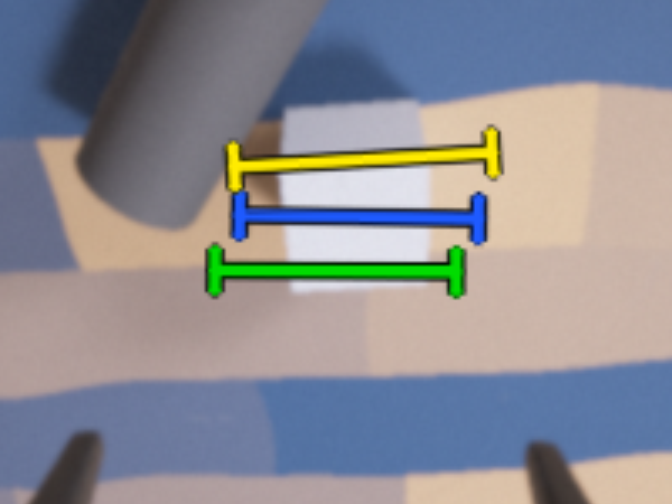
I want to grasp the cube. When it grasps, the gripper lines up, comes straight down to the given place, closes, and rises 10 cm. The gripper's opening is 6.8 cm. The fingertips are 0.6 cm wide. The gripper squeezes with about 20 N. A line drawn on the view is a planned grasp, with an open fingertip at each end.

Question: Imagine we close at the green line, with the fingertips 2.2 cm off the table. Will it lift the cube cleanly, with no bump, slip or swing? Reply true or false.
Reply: false
